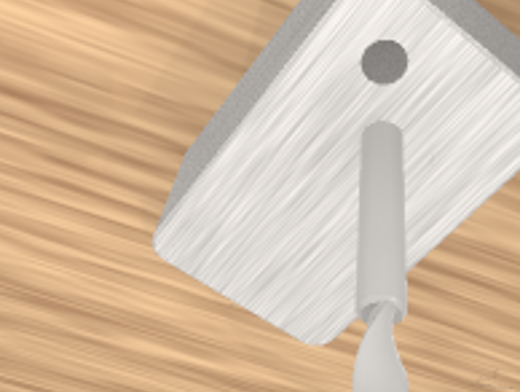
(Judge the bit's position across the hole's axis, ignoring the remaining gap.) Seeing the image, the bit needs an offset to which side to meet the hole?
The right

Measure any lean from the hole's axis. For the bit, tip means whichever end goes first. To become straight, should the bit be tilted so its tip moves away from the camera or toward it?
It should be tilted so its tip moves away from the camera.

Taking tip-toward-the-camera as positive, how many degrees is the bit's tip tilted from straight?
12 degrees

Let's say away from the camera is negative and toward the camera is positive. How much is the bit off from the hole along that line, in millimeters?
-10.8 mm

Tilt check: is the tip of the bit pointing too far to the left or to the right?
right

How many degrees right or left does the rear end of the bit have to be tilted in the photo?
3° right.
